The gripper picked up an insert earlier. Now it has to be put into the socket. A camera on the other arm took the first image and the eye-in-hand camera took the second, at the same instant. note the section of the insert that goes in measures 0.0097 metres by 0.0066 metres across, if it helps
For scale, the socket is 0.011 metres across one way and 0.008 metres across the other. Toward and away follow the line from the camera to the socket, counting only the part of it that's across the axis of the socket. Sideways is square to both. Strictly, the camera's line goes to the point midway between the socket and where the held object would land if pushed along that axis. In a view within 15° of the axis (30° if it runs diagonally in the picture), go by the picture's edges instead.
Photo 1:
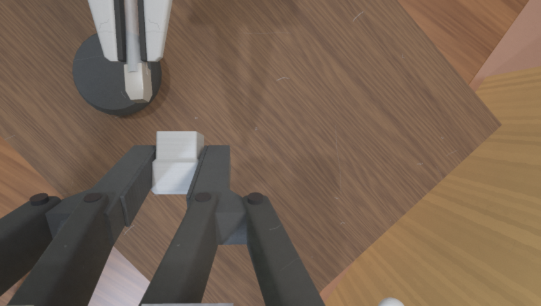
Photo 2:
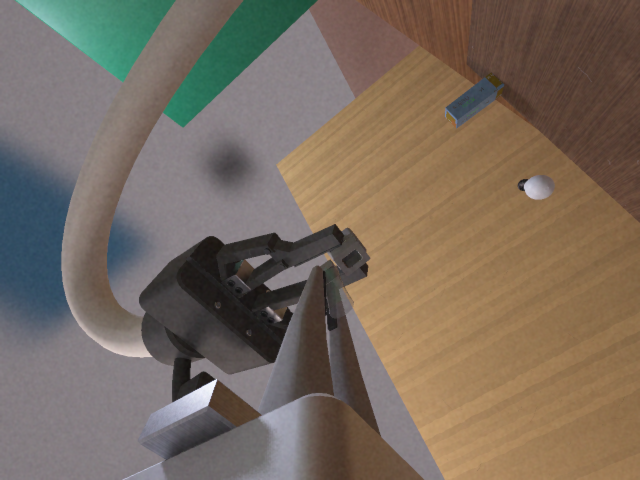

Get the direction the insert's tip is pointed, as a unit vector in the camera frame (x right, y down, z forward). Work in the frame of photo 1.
[0.09, 0.99, -0.05]

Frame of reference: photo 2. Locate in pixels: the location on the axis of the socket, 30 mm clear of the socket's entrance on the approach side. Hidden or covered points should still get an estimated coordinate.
[367, 281]

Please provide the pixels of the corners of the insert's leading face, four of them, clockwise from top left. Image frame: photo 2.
[319, 266], [328, 260], [332, 265], [323, 272]

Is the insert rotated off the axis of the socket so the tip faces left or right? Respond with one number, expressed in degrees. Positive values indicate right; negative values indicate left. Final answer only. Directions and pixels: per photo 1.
5

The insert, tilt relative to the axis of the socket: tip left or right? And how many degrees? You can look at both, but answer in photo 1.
Right, 5 degrees

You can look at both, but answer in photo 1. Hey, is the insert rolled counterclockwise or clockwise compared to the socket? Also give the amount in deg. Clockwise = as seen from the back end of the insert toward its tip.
Clockwise, 2 degrees

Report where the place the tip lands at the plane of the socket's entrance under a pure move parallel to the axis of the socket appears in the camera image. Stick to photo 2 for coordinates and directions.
[322, 258]

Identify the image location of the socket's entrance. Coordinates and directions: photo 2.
[352, 259]

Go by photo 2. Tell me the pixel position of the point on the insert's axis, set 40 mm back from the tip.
[338, 298]

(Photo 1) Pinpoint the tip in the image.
[139, 101]

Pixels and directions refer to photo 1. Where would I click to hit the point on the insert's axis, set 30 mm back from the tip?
[134, 22]

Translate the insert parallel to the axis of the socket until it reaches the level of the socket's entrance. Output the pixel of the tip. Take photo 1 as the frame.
[139, 130]

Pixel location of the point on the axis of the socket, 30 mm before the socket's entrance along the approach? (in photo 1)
[182, 62]

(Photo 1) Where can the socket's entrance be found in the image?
[181, 133]

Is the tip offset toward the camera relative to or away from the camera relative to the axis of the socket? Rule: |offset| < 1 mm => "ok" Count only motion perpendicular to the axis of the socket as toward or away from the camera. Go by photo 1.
Toward

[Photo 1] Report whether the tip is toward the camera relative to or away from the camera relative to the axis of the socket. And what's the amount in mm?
Toward, 10.0 mm

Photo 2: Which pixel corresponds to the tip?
[326, 266]
